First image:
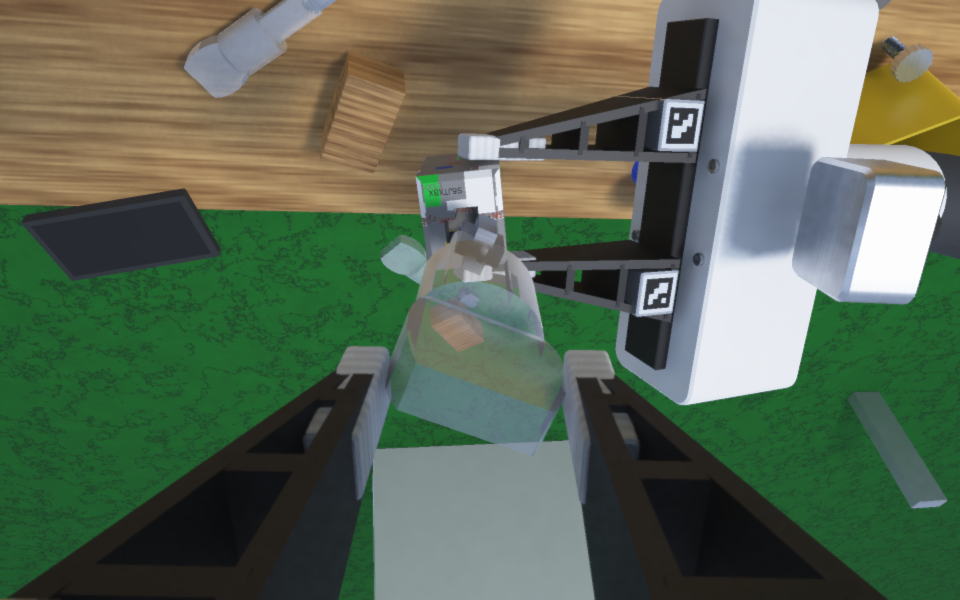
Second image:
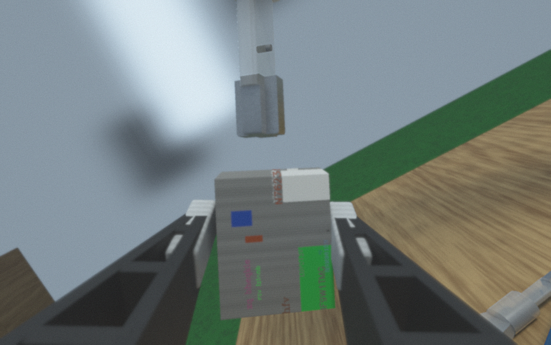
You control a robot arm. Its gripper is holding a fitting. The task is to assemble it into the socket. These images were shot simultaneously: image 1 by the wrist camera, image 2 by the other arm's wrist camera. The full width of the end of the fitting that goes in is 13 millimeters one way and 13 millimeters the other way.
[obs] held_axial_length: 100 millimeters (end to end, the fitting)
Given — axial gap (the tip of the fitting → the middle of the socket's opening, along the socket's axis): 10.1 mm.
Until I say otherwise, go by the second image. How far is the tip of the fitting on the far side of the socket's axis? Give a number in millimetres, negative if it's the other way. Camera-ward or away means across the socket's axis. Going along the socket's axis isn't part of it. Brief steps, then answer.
The second image: leading end at (261, 135), socket at (259, 170)
The first image: leading end at (479, 235), socket at (468, 229)
Let g be the gap along the axis, d the offset away from the second image's camera, and s the offset to the right in the second image
s ≈ 1.1 mm
In the second image it looks 10.2 mm out along the axis: 1.0 g - 0.02 d = 10.2
In the first image it looks 3.6 mm across the axis (right is positive): -0.99 d - 0.13 s = 3.6
Solving: g = 10.1 mm, d = -3.8 mm
Final answer: -3.8
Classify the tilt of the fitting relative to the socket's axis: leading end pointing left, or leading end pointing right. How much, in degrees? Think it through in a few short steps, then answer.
Leading end at (261, 135)
30 mm back along its center line: (256, 32)
If it were straight, that would be at (256, 33)
The difference has a component of 0.4 px right
At about 3.43 px/mm, that's 0.4 / 3.43 = 0.1 mm
Its rear end leans asin(0.1 / 30) = 0° that way
Final answer: 0°
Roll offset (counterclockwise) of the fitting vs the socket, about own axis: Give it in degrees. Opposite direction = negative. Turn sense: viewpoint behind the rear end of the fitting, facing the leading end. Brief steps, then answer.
Across its leading end, its midline runs from (242, 137) to (281, 134)
Matched to the socket, that would run from (240, 136) to (282, 135)
So it's rolled about 28° clockwise
Final answer: -28
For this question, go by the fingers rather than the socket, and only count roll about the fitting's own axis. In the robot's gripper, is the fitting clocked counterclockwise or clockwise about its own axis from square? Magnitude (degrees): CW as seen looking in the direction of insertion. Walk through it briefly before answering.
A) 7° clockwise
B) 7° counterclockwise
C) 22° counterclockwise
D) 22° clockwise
Across its leading end, its midline runs from (242, 137) to (281, 134)
Square in the fingers, that would run from (240, 136) to (282, 134)
So it's rolled about 22° clockwise
Final answer: D
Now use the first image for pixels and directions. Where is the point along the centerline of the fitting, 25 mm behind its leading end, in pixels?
(479, 261)
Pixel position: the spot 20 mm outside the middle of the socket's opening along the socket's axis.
(466, 248)
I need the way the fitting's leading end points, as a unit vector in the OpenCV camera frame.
[0.00, -0.38, 0.93]
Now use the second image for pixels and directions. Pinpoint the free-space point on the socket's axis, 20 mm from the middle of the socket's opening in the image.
(256, 104)
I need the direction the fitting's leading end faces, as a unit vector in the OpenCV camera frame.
[0.05, 1.00, 0.00]
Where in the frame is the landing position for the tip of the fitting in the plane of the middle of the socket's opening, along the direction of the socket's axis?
(262, 170)
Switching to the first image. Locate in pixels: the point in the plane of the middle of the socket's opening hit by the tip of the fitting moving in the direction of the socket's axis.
(480, 226)
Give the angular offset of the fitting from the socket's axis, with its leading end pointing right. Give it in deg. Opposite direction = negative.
-1
